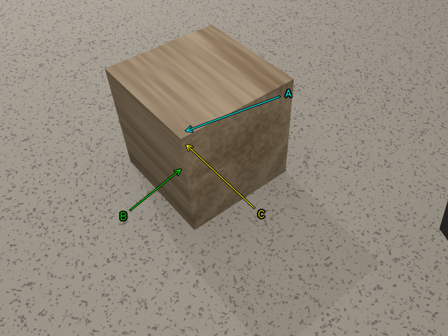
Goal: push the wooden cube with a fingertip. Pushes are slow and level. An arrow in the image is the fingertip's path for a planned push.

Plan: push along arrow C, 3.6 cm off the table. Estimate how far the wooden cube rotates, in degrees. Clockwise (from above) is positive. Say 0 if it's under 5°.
26
